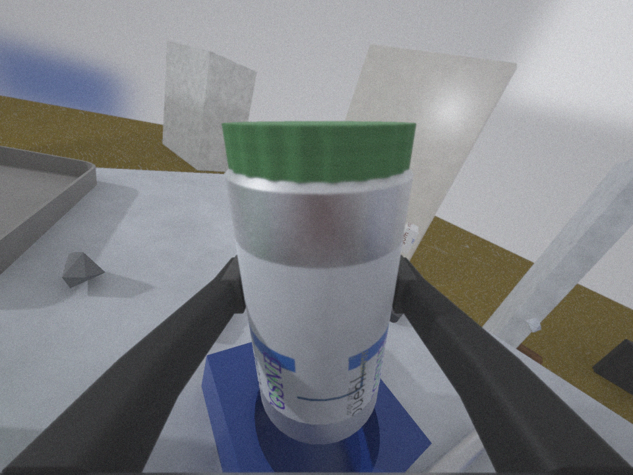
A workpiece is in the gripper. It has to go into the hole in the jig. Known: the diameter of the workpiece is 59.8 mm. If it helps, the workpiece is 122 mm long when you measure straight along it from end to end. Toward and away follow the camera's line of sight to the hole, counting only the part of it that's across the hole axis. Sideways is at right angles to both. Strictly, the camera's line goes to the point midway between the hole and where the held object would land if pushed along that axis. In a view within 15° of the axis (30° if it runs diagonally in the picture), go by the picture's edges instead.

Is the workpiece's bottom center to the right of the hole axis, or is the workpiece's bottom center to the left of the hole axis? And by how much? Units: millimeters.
left, 7.5 mm
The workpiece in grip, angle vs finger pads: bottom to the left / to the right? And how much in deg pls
0°
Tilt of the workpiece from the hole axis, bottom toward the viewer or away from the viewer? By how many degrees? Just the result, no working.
away, 8°
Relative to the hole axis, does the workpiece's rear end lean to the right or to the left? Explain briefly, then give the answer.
Bottom at [319, 378]
50 mm back along its center line: [319, 303]
If it were straight, that would be at [353, 308]
The difference has a component of 31.7 px to the left
At about 2.32 px/mm, that's 31.7 / 2.32 = 13.7 mm
Its rear end leans asin(13.7 / 50) = 16° that way, so its bottom points to the right
Answer: left
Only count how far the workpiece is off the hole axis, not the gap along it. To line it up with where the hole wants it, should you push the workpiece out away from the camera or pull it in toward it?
Pull in
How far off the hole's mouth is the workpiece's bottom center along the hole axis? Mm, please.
18.1 mm
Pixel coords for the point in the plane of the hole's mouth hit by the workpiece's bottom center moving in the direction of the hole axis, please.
[309, 399]
